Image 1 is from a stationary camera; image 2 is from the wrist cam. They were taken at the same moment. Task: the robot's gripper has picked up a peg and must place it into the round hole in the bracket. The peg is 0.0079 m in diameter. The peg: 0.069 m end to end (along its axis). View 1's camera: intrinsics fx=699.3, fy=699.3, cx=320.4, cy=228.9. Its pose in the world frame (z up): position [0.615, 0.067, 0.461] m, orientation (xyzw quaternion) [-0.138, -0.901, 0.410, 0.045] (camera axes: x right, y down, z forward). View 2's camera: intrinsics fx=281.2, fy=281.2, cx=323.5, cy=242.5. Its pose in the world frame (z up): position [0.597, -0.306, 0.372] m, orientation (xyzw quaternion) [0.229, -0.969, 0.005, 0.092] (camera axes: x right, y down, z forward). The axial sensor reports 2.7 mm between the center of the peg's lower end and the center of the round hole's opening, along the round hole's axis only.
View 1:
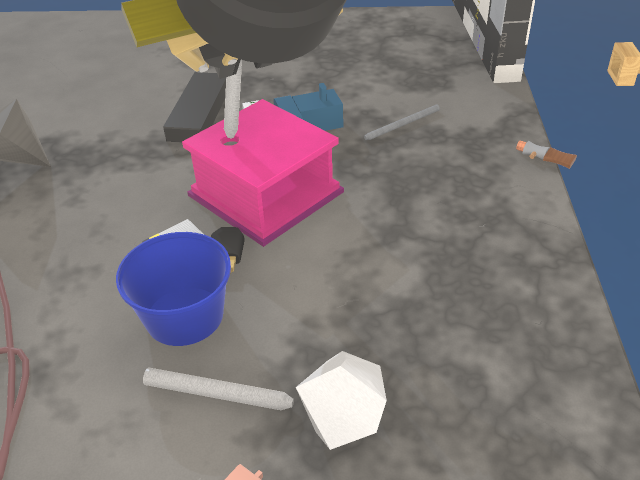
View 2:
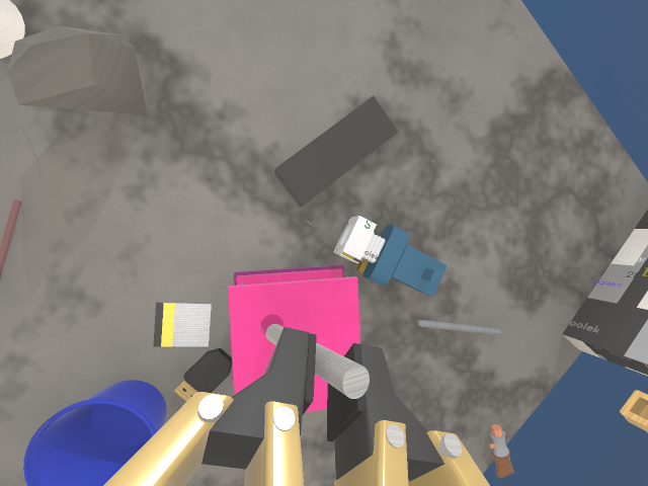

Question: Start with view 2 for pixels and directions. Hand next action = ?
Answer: Swing the peg's rear end 18° to the left and 8° further from the camera, pivoting on its tip. Move the peg 1 mm nearer to the camera. Then slide it straight in.
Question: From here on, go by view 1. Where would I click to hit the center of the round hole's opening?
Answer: [229, 140]
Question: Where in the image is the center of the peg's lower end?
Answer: [230, 137]
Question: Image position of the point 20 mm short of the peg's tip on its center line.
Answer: [232, 102]
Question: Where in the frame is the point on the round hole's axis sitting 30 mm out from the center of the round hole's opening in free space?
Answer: [223, 93]
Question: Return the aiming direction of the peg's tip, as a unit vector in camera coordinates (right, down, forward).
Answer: [-0.11, 0.91, 0.40]
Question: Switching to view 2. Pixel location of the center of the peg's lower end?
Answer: [271, 331]
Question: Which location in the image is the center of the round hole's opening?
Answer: [272, 326]
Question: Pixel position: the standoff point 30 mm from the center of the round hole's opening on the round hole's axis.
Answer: [272, 352]
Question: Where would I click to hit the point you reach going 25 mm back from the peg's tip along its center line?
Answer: [291, 342]
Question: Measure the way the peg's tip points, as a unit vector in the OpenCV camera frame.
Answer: [-0.47, 0.09, 0.88]
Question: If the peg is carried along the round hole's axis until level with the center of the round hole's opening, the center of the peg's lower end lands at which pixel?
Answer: [271, 329]
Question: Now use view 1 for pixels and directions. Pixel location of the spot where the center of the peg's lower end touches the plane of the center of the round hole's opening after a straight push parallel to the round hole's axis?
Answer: [230, 141]
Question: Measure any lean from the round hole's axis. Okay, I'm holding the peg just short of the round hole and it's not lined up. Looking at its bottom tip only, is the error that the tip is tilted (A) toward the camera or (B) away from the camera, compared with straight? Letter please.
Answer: A
